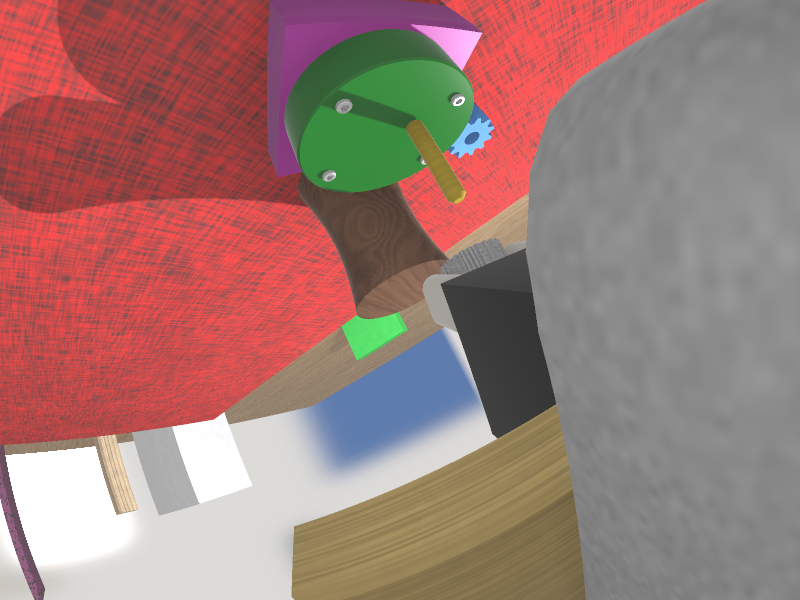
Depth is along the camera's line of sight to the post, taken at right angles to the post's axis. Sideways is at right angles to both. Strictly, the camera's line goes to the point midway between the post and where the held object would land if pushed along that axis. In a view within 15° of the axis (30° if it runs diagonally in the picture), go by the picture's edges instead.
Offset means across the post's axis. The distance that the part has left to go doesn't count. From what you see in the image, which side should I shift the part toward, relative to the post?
The right
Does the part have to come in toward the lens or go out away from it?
out
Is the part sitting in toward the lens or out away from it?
in
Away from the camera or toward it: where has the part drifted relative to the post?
Toward it
